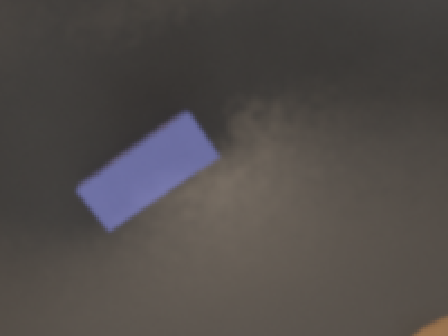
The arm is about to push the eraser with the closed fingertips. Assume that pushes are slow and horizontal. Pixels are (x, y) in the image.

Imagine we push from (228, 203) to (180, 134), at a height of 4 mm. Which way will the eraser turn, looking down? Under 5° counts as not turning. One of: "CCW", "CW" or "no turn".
CCW
